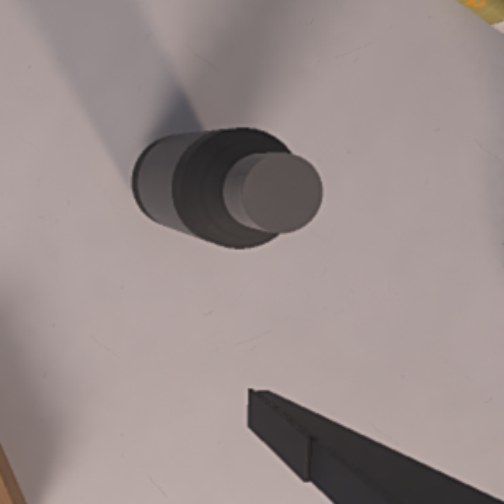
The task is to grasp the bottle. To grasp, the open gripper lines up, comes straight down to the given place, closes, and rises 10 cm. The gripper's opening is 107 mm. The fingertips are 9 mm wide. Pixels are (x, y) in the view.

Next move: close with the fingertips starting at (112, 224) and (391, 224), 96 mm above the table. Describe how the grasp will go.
It slips out of the fingers as they lift.
